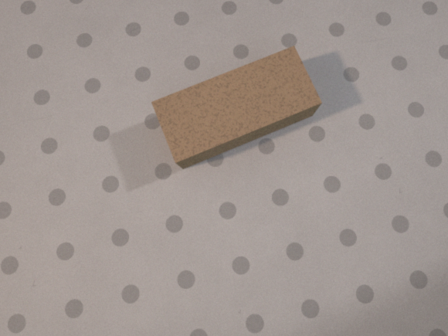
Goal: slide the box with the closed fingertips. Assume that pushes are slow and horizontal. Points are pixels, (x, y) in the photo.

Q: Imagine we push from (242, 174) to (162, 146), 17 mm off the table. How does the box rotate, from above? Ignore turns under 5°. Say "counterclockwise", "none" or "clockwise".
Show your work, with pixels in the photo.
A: In the photo, it goes mostly left.
The center of mass is at (236, 109).
The push's line passes below the center of mass.
Pushing left, below the center of mass, turns it clockwise.
Answer: clockwise
